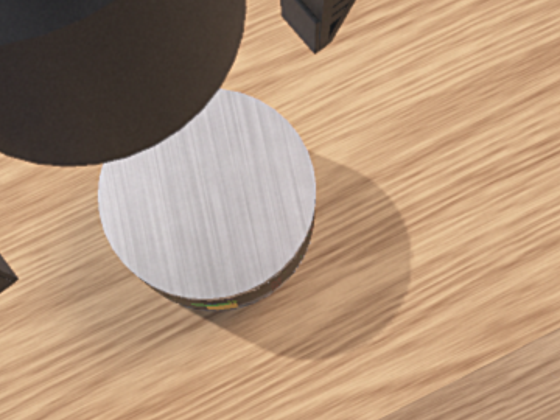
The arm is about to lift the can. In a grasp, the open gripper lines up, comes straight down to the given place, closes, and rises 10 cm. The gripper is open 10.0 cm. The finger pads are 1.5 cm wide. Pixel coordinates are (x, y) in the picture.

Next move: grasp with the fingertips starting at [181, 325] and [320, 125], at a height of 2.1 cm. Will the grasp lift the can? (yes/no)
yes
